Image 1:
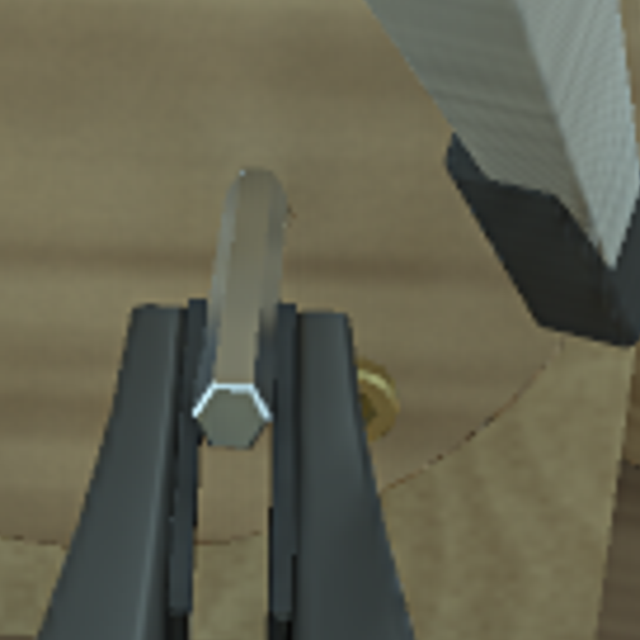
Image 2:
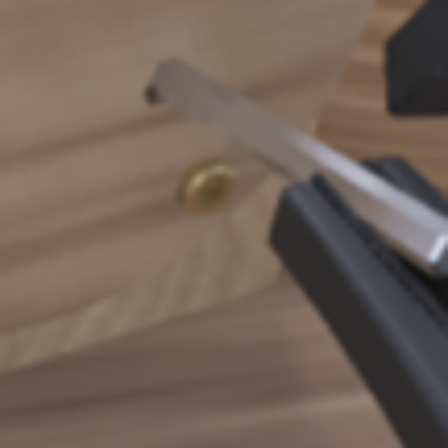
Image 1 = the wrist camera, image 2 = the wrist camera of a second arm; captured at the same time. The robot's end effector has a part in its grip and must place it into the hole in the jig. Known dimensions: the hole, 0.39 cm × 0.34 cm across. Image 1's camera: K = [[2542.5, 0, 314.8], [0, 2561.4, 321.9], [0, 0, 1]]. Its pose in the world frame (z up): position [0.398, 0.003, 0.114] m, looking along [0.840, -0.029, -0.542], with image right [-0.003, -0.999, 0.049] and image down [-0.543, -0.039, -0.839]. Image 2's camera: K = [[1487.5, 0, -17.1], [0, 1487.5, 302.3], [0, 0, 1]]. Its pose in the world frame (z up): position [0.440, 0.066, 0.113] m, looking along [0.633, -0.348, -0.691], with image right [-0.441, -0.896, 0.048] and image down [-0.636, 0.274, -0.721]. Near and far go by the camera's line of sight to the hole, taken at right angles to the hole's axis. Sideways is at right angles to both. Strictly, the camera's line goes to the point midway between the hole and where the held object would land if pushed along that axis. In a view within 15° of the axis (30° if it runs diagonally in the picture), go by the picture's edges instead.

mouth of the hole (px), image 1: x=258, y=214
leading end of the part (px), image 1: x=256, y=194
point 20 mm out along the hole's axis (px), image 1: x=252, y=410
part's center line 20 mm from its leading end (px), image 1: x=244, y=300
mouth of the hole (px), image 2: x=163, y=88
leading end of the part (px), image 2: x=166, y=75
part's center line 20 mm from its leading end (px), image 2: x=303, y=161
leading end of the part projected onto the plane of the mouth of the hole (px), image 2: x=163, y=72
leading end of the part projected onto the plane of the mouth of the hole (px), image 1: x=256, y=189
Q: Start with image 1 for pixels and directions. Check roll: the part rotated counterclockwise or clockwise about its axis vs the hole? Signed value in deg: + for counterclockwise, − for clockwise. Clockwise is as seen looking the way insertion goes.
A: 0
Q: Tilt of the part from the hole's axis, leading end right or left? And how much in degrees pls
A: right, 1°
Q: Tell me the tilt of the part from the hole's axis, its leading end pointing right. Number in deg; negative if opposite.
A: +1
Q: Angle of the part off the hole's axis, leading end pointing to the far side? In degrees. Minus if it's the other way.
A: +14
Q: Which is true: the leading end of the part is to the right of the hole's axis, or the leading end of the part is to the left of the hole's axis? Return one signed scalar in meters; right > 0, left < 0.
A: -0.0002
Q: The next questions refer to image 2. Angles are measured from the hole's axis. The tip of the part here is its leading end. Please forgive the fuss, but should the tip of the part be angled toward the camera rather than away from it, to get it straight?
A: Yes
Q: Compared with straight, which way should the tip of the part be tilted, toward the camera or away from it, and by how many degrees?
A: Toward the camera, 12°
